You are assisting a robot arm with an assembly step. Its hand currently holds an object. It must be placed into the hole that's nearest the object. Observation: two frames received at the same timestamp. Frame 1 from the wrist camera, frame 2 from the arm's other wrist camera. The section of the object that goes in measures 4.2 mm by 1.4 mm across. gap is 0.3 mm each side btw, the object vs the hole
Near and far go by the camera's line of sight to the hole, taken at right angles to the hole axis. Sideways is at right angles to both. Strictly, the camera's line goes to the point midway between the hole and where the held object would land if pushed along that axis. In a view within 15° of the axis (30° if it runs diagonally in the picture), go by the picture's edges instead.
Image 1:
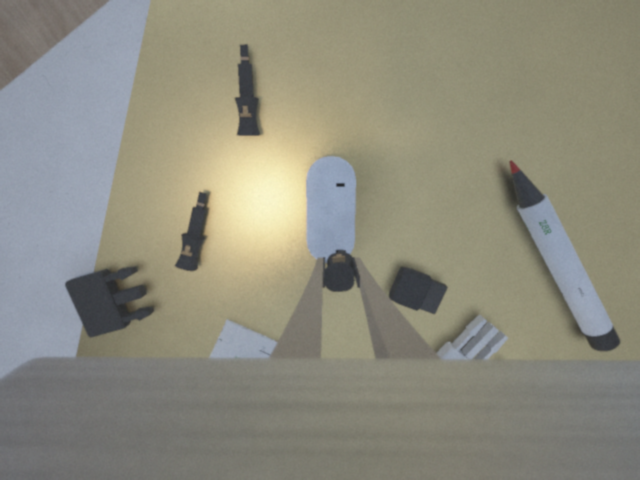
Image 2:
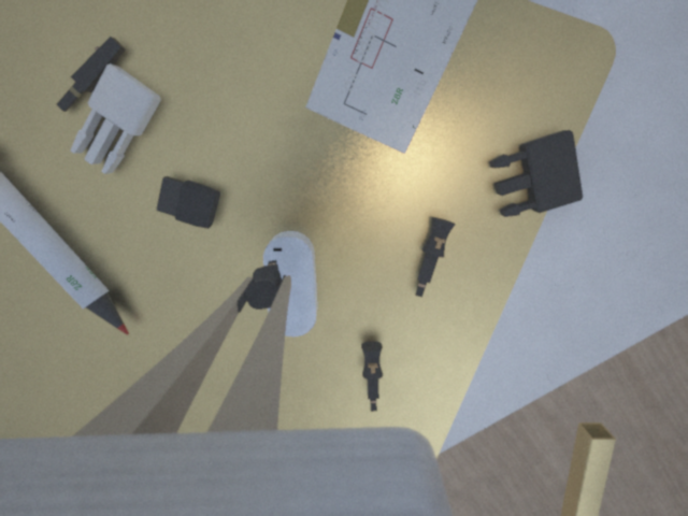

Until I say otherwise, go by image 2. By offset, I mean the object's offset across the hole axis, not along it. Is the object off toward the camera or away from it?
away
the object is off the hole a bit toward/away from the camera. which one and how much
away, 2.8 mm
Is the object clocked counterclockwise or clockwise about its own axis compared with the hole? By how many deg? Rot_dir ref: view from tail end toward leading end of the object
Unclear from this view: probably between 16° clockwise and 15° counterclockwise. A closer look or another angle would help.
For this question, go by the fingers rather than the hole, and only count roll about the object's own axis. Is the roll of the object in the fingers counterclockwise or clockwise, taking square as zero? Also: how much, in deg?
Unclear from this view: probably between 18° clockwise and 14° counterclockwise. I'd look again from closer, or from another side.
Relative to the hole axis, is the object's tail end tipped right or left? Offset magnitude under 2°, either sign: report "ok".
right
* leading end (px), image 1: [342, 251]
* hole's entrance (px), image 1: [339, 251]
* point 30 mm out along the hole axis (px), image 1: [342, 267]
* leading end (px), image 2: [272, 261]
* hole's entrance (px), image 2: [277, 249]
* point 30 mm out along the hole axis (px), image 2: [267, 267]
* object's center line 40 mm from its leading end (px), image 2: [263, 291]
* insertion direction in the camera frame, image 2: [0.00, -0.29, 0.96]
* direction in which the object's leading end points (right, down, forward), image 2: [-0.07, -0.29, 0.95]
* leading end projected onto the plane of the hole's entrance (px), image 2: [276, 255]
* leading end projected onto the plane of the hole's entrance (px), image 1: [341, 246]
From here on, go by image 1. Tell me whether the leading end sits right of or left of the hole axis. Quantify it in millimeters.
right, 0.8 mm
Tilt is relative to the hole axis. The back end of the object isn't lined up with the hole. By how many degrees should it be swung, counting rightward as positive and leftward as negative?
+4°
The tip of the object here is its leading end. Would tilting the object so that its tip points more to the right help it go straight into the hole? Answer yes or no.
no
